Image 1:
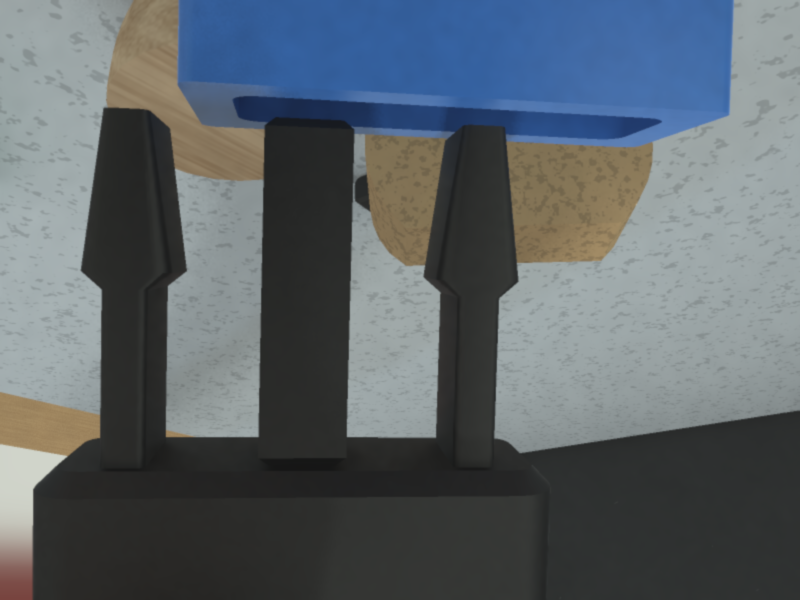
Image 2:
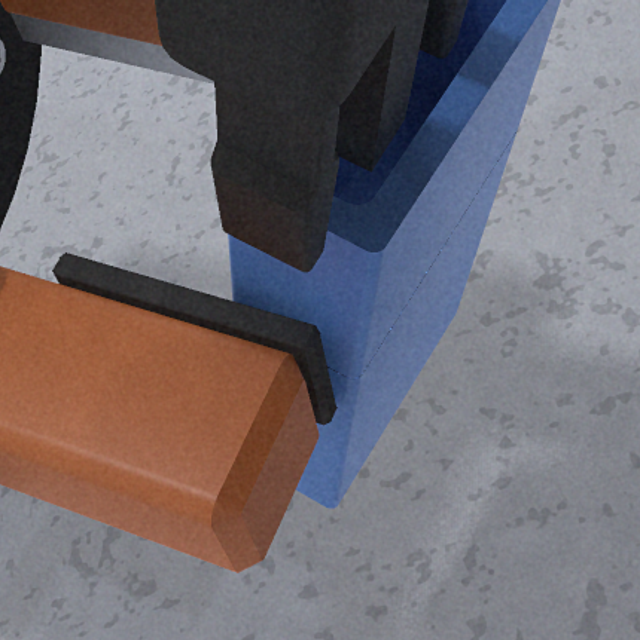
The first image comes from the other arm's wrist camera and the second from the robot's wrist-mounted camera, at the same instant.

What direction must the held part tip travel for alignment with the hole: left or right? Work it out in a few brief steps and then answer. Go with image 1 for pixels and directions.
Tip at [310, 127], hole at [446, 120]
Gap along the axis ≈ 0.8 mm
Pushed straight in, it lands at [310, 111]
Its miss has a component of 135.6 px left
Scale that way ≈ 18.74 px/mm
Offset = 135.6 / 18.74 = 7.2 mm
Answer: Right

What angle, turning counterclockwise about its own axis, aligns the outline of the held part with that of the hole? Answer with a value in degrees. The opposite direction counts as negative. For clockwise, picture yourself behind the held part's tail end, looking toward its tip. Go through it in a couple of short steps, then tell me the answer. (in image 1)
Across its tip, its midline runs from [117, 118] to [493, 135]
Matched to the hole, that would run from [115, 117] to [491, 136]
So it's rolled about 2° counterclockwise
Answer: -2

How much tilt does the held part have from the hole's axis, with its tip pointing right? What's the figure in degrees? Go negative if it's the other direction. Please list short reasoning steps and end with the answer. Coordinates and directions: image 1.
Tip at [310, 127]
20 mm back along its center line: [301, 502]
If it were straight, that would be at [301, 504]
The difference has a component of 0.9 px left
At about 18.75 px/mm, that's 0.9 / 18.75 = 0.0 mm
Its tail end leans asin(0.0 / 20) = 0° that way
Answer: 0

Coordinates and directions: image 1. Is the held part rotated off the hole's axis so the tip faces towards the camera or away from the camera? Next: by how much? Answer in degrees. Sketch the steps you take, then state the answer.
If it were straight, the held part would be seen about 80° from end-on
It's seen about 81° from end-on
Its tail end leans 81 - 80 = 1° away from the camera, so its tip points towards the camera
Answer: Towards, 1°

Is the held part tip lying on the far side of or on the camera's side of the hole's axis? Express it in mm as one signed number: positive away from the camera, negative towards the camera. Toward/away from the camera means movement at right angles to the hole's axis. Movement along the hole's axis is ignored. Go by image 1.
-1.2

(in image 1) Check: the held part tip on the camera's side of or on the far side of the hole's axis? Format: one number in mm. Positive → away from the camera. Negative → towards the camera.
-1.2
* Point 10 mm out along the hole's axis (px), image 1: [441, 304]
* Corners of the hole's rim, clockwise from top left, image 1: [230, 94], [670, 119], [616, 140], [239, 120]
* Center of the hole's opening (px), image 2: [406, 57]
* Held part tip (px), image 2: [344, 129]
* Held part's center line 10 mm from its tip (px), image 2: [358, 13]
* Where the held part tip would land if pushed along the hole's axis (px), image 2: [343, 137]
